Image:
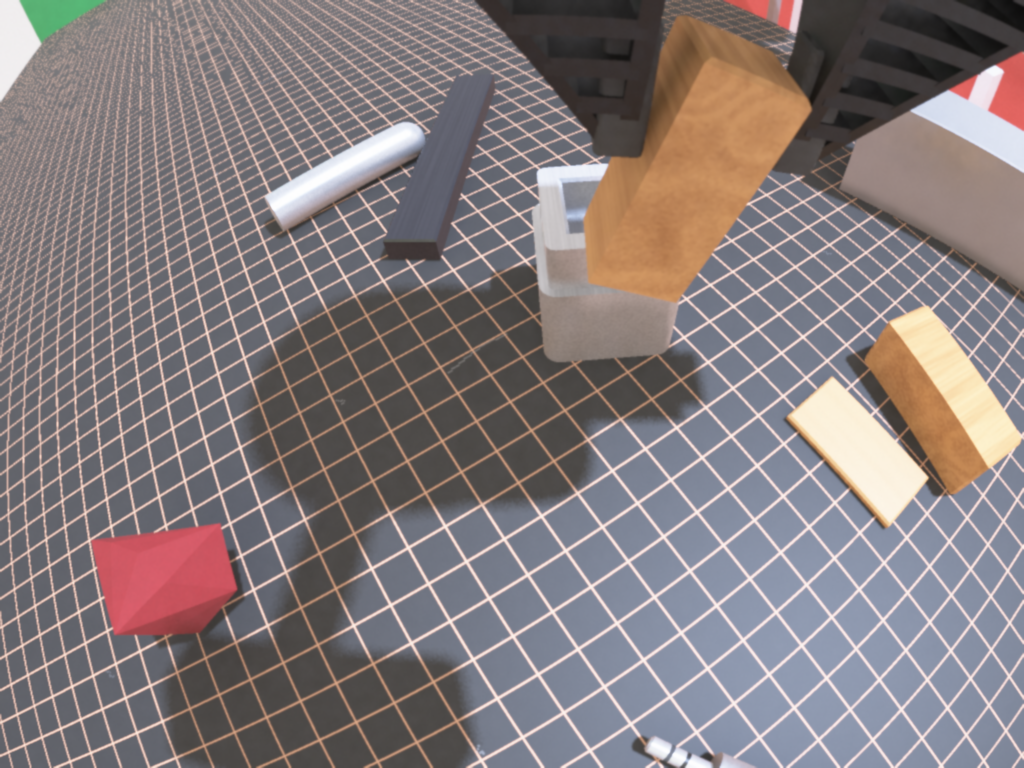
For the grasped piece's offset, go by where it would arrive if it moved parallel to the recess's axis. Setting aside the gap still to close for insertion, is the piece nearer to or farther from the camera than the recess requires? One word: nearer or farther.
nearer

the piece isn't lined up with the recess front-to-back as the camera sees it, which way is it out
forward, toward the camera

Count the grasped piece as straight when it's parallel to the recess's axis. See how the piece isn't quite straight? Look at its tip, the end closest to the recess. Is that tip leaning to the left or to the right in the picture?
Left

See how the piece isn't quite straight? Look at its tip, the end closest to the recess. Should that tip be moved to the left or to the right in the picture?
Right

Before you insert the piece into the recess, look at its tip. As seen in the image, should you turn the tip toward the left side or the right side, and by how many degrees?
The right side, 19 degrees

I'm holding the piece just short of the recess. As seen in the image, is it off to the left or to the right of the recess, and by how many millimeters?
To the right, 4.9 mm

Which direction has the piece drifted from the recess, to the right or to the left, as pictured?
It has drifted to the right.

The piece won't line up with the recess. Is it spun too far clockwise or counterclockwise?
It's spun 4° too far clockwise.

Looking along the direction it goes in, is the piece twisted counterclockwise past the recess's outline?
No.
